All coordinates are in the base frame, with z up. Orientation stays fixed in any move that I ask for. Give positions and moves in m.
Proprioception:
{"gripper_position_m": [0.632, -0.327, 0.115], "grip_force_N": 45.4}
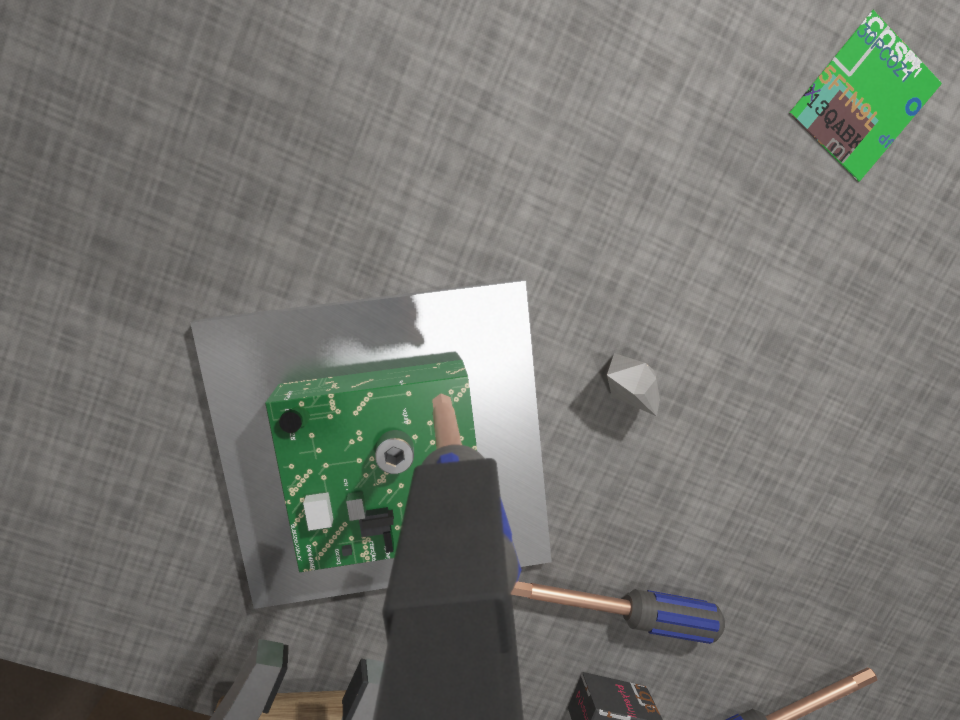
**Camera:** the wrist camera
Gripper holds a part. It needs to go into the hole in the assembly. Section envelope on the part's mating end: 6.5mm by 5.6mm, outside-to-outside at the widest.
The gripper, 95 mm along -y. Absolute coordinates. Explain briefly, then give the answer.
Now at [0.632, -0.327, 0.115]
Move by [0.000, -0.095, 0.000]
x: 0.632 + 0.000 = 0.632
y: -0.327 - 0.095 = -0.422
z: 0.115 + 0.000 = 0.115
Answer: [0.632, -0.422, 0.115]
